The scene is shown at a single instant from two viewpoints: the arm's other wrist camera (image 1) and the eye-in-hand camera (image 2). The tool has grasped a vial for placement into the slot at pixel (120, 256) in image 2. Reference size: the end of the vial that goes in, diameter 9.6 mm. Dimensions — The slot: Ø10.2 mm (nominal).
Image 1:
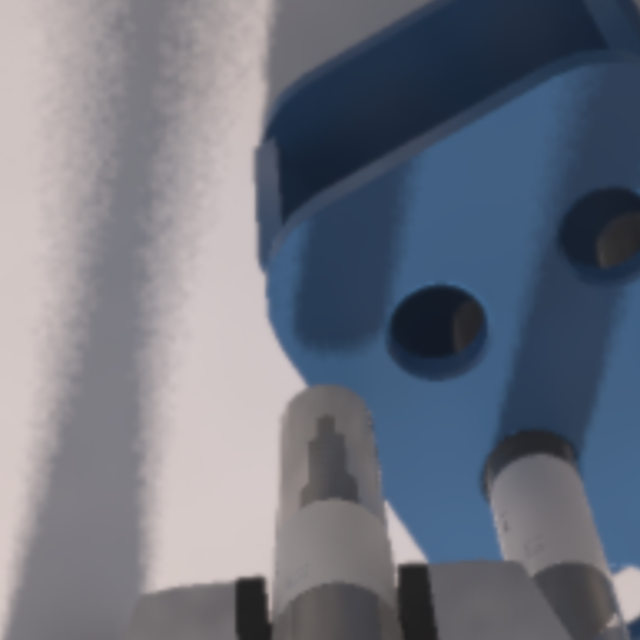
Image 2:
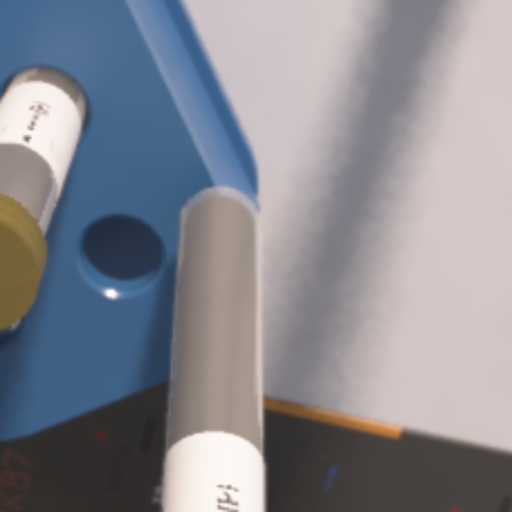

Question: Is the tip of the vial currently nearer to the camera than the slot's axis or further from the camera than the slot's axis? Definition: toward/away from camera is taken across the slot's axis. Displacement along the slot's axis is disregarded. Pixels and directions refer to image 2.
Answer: Nearer
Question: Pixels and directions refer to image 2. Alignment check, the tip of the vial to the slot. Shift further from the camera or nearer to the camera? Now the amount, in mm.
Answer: Further, 9 mm
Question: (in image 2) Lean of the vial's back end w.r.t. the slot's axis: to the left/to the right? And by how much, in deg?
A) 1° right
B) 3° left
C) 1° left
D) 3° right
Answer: D
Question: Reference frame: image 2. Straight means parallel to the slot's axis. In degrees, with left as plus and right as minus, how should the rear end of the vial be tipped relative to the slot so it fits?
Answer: +3°
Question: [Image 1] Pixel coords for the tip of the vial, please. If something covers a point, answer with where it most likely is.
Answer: (326, 427)
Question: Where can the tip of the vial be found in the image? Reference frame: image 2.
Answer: (220, 217)
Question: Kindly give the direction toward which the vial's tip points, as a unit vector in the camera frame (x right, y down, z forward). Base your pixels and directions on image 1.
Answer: [-0.07, -0.20, 0.98]
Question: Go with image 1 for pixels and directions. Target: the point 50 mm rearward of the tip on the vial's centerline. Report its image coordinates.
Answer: (334, 593)
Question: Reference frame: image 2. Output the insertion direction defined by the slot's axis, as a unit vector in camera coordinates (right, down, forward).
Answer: [0.01, -0.51, 0.86]
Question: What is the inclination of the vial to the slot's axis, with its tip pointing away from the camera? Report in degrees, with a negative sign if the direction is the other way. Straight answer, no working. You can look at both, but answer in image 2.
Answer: -14
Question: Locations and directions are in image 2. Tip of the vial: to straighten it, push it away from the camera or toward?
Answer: Away
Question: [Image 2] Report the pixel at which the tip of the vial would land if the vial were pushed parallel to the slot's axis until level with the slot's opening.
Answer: (221, 203)
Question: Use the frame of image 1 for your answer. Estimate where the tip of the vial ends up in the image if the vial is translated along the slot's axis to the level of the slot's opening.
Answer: (324, 406)
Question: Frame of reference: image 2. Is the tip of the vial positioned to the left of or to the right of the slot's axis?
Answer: Right
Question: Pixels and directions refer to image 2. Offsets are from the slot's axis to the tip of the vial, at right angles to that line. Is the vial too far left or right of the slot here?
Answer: right
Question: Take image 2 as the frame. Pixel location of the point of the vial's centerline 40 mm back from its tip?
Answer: (214, 460)
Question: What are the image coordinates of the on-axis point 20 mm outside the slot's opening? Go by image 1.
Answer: (459, 426)
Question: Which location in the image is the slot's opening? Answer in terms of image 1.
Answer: (439, 331)
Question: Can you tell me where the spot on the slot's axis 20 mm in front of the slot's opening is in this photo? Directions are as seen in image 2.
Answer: (104, 328)
